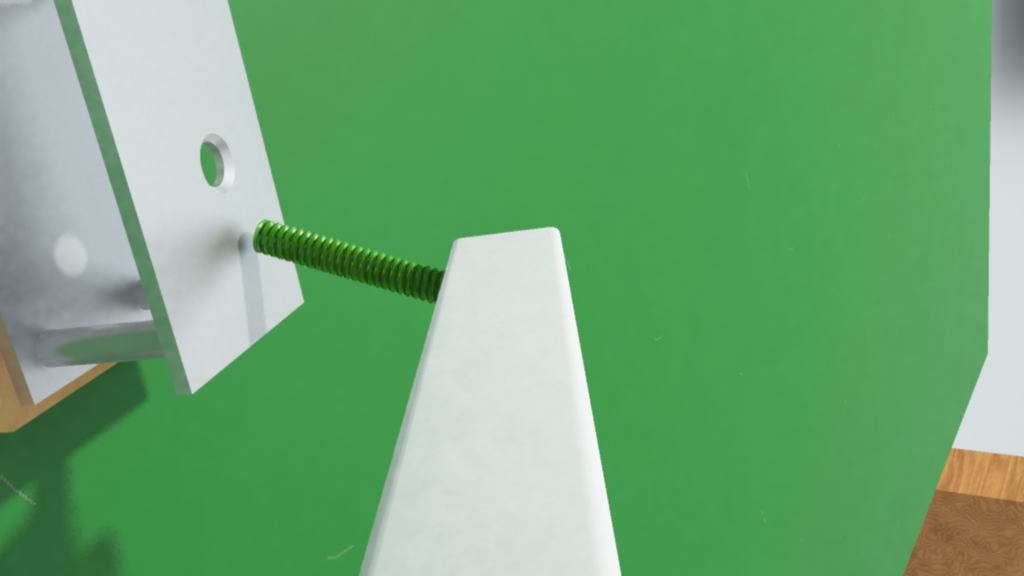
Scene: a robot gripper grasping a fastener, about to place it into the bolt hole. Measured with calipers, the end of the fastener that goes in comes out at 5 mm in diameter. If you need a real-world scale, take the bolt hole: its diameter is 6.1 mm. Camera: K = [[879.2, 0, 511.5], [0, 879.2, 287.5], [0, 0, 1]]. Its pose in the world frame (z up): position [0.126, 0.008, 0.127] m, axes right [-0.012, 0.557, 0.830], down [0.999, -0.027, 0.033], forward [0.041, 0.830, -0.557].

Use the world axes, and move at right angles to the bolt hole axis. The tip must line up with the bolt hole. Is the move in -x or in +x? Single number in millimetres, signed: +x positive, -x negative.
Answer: -9.6

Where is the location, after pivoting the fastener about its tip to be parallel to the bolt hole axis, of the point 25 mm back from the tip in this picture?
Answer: (430, 215)

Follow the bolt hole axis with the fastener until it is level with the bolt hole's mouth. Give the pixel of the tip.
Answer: (247, 237)

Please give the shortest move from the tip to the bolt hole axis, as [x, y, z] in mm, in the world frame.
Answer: [-9.6, -5.6, 0.8]

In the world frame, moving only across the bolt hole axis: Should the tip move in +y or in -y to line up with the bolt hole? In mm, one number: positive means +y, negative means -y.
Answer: -5.6

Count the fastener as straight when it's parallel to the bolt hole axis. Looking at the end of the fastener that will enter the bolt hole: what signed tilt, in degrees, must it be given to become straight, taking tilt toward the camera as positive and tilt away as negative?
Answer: -3°

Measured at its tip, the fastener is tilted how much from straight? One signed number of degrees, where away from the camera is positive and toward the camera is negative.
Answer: -3°

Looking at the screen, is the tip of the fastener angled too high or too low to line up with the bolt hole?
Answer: Too high

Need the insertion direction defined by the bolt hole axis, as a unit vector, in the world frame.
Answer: [0.11, -0.33, -0.94]

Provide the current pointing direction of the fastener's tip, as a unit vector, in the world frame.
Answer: [-0.26, -0.41, -0.88]

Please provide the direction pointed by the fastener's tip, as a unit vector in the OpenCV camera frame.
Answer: [-0.95, -0.27, 0.14]

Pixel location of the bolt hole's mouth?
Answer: (217, 163)

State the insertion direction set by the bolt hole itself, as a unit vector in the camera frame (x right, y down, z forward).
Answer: [-0.96, 0.09, 0.25]

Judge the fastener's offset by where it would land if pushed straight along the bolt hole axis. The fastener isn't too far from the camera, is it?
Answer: Yes, it is.

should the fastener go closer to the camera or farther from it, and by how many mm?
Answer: closer to the camera, 4.2 mm

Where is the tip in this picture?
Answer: (260, 235)

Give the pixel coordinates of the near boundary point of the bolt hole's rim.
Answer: (204, 164)
